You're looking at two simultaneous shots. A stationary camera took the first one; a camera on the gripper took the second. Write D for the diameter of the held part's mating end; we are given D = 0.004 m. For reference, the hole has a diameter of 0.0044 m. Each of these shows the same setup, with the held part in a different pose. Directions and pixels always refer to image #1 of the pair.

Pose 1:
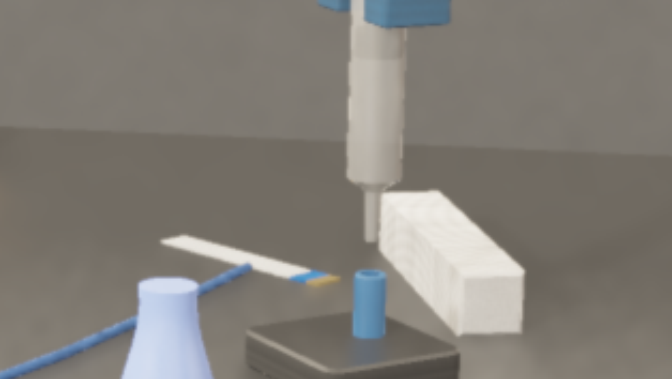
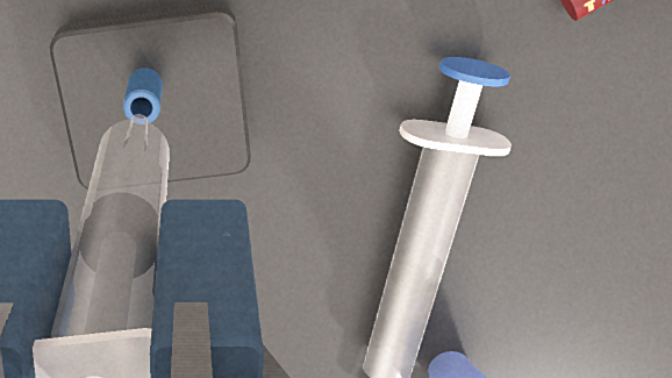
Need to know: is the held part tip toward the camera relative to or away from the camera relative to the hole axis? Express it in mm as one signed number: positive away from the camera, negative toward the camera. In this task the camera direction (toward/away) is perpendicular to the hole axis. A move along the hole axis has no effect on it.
0.0

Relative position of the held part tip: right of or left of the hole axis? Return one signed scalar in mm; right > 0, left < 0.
0.0

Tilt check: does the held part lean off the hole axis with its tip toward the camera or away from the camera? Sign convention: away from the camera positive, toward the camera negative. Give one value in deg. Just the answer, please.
0

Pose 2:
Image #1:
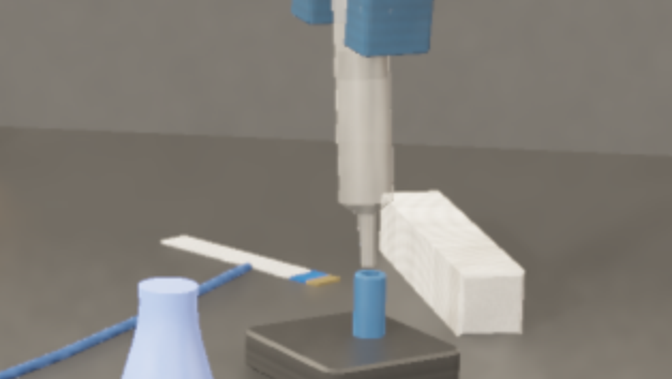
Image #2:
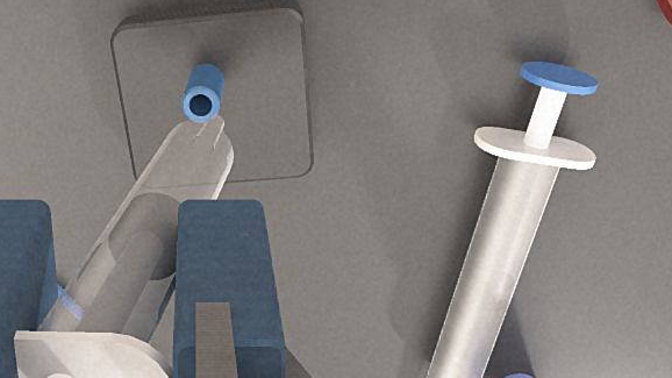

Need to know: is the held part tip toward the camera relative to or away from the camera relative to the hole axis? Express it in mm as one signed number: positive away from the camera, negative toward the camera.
-3.8

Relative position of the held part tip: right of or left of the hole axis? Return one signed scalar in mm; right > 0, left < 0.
-0.6

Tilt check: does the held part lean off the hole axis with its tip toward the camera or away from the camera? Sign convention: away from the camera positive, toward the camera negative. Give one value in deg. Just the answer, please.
-7

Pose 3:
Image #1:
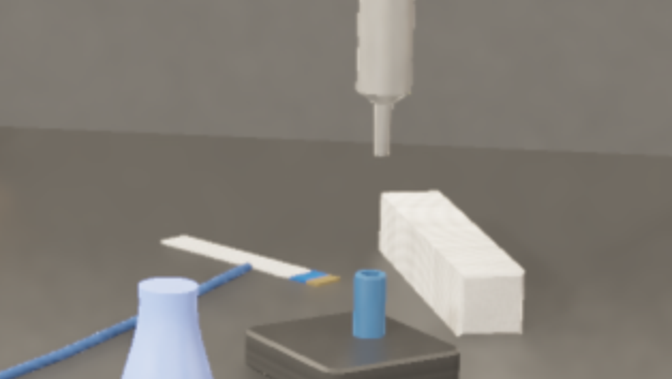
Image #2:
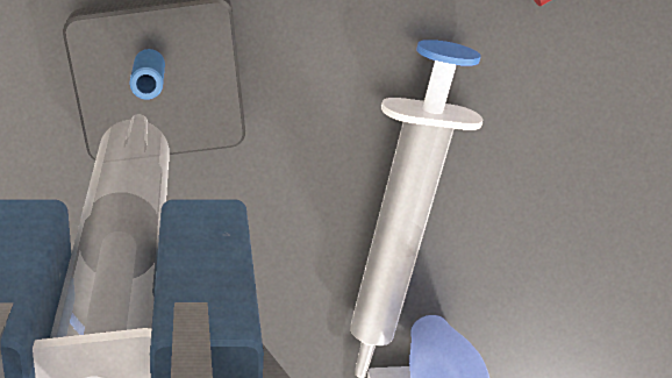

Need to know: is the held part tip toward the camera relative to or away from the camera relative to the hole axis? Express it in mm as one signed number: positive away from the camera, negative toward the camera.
0.7

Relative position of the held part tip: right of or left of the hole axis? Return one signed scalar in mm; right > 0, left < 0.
1.5

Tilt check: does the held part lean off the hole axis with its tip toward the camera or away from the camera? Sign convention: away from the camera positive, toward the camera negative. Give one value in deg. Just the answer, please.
0

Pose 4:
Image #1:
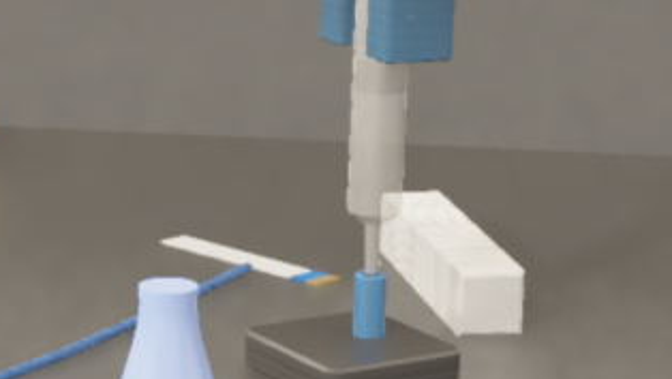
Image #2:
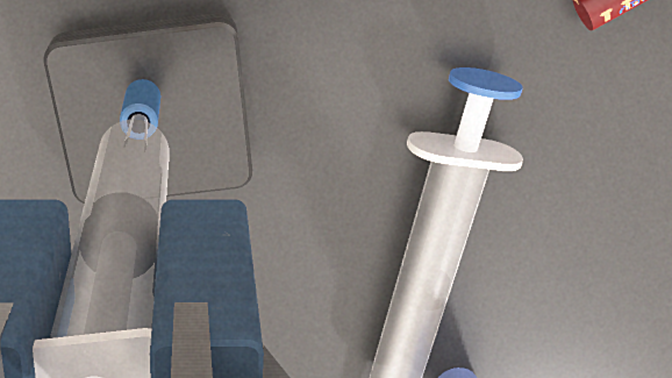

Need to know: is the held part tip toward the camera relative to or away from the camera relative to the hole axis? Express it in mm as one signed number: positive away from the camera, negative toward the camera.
0.0

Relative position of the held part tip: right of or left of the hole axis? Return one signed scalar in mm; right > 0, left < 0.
0.2

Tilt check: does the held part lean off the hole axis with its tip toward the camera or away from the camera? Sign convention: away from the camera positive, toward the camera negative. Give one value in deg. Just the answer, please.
0

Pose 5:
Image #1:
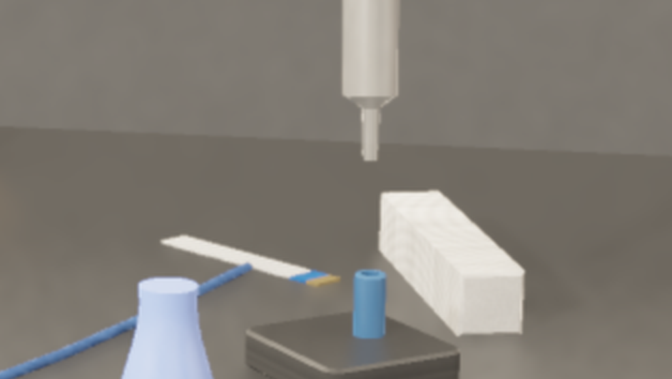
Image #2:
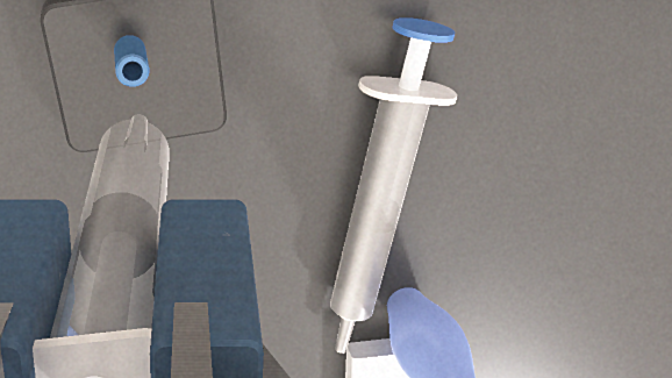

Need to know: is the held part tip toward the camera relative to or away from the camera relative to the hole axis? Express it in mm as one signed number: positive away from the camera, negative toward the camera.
-0.5

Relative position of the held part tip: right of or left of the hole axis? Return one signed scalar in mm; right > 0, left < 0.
-0.9

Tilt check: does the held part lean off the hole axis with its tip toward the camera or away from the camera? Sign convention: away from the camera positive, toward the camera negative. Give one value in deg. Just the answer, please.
-6

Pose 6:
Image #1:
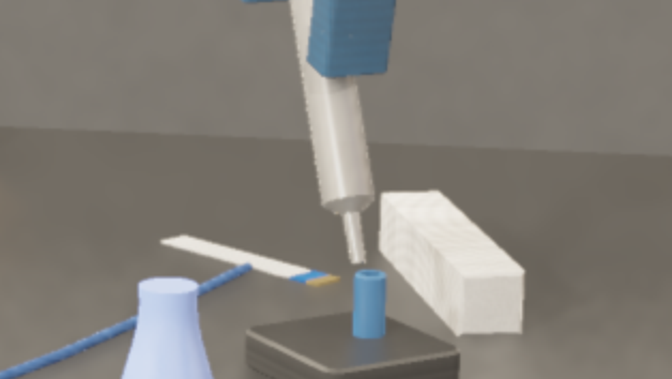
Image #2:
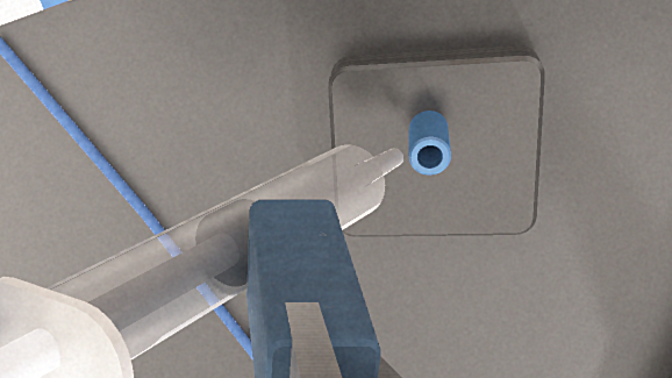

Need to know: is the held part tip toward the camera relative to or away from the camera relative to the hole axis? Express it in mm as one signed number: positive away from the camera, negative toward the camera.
5.2

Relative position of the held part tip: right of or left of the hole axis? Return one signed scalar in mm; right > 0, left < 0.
-2.8

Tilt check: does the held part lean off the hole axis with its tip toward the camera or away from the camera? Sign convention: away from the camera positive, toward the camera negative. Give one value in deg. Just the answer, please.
-26
